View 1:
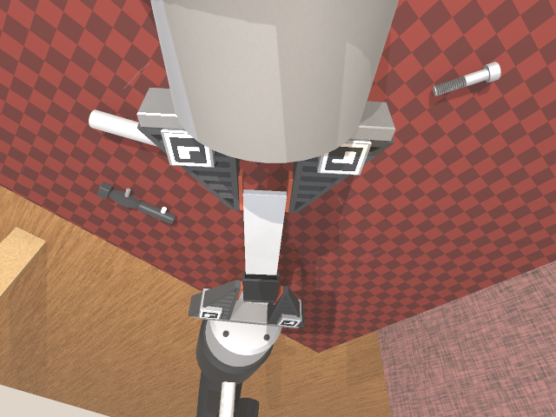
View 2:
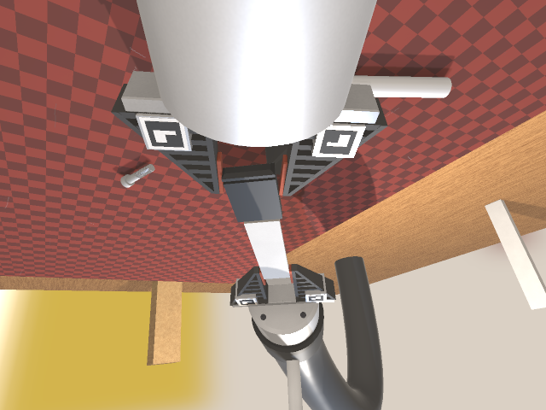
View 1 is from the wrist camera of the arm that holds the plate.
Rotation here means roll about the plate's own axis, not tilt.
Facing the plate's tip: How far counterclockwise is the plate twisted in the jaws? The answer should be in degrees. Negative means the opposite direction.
0
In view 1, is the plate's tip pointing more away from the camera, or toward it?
Away
